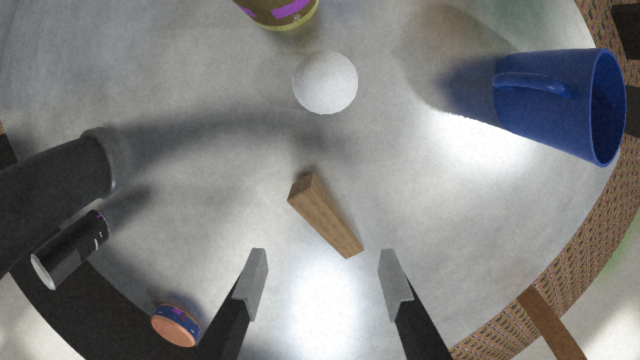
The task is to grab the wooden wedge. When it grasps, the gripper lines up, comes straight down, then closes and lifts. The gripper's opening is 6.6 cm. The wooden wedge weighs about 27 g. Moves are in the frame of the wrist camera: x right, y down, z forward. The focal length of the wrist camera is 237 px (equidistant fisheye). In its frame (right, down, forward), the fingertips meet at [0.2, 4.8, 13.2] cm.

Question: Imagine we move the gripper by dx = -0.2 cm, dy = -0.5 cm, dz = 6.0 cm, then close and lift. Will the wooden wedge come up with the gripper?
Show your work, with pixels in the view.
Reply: Open fingertips: [280, 231] and [359, 232]
Their height above the table: 3.7 cm
Way in: clear.
Between the pads: nothing. They close 0.8 cm short of it.
Answer: No.
